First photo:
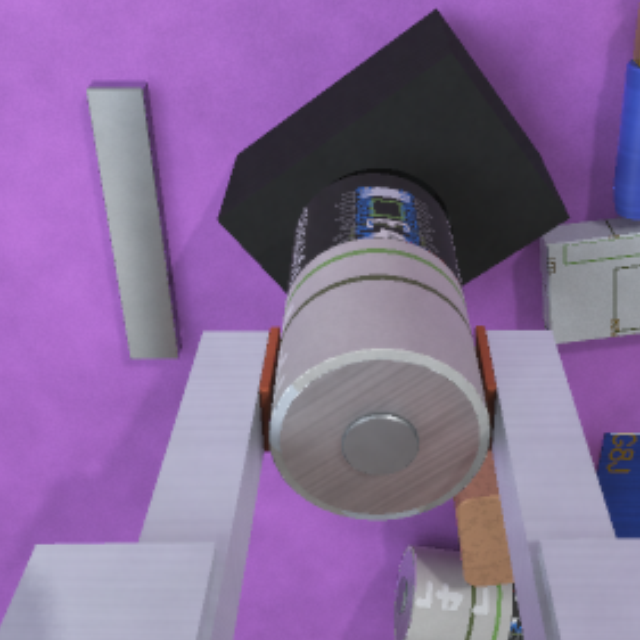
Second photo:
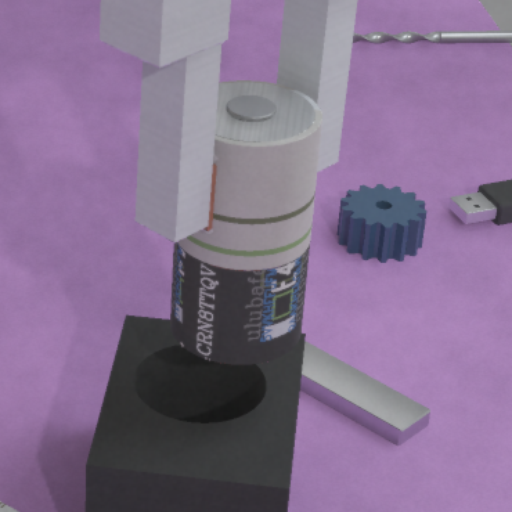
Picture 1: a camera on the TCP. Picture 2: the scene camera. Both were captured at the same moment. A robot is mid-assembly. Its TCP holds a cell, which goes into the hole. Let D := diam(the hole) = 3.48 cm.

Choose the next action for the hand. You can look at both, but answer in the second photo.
Shift the cell 8 mm left and 5 mm away from the camera. Then push it straight in.
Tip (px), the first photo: (373, 244)
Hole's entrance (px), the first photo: (378, 235)
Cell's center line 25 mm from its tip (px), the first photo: (375, 309)
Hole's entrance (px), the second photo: (200, 382)
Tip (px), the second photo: (235, 327)
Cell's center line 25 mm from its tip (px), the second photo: (241, 243)
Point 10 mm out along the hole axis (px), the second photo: (201, 350)
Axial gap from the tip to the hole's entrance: 21 mm
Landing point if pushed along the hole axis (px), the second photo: (230, 395)
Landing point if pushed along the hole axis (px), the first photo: (371, 200)
